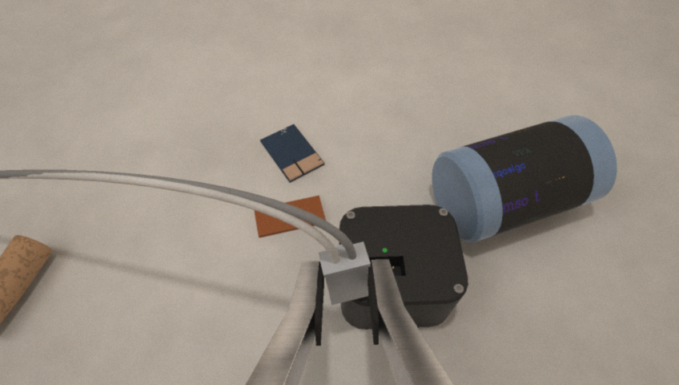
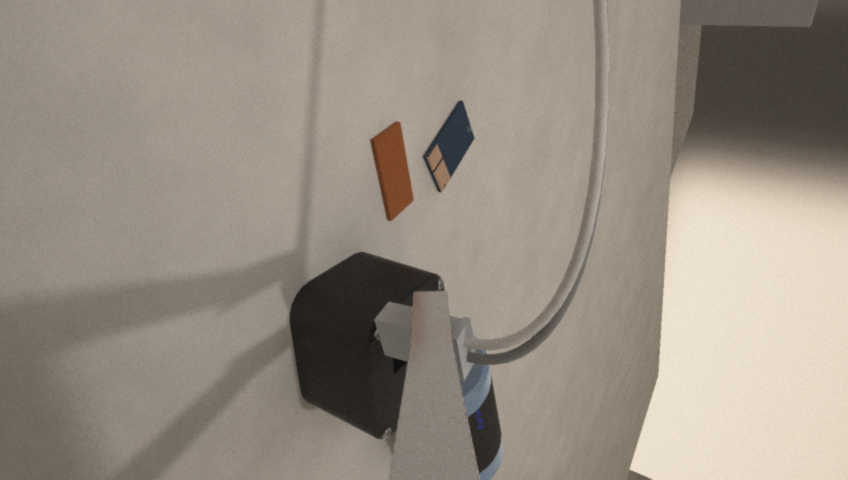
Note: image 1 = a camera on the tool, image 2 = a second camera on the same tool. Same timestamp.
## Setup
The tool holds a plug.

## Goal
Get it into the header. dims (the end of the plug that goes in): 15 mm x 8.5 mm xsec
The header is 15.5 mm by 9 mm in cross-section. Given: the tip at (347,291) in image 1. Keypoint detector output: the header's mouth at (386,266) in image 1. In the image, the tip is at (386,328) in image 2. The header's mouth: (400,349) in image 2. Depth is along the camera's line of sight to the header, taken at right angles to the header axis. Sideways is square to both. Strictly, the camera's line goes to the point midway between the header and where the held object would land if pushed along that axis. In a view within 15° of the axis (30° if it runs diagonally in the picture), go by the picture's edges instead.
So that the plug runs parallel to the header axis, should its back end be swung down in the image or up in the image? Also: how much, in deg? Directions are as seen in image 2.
down, 5°

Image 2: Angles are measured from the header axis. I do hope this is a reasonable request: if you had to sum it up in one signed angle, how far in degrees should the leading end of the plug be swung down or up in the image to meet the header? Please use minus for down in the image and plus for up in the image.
+5°

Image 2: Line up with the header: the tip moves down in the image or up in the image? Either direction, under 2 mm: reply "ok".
down

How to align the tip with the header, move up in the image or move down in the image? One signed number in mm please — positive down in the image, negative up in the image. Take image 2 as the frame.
4.7

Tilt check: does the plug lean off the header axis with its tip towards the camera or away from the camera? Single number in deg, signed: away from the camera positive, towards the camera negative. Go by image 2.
-1

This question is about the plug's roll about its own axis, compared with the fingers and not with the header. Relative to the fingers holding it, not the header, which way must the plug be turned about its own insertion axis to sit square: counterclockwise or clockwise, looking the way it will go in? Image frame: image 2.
Clockwise

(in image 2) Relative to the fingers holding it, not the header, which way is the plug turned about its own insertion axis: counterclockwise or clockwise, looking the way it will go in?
Counterclockwise

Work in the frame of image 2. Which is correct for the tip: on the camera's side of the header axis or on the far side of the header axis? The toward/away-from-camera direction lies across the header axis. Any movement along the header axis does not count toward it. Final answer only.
camera's side

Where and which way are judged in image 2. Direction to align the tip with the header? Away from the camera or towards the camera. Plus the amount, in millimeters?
away, 20.0 mm

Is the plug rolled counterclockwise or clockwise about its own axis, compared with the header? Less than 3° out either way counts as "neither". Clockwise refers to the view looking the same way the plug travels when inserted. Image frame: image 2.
counterclockwise
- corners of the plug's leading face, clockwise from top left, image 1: (327,285), (362,277), (368,296), (331,305)
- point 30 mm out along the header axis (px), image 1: (394,233)
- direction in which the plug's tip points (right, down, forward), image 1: [0.06, 0.60, 0.80]
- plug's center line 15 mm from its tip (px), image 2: (428,339)
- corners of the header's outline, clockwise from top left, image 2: (391,338), (407,324), (408,360), (393,374)
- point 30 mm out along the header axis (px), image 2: (477,381)
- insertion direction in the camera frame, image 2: [-0.83, -0.23, 0.50]
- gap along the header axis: 3.5 mm
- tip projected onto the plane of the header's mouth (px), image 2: (377,324)
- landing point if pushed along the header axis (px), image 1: (347,293)
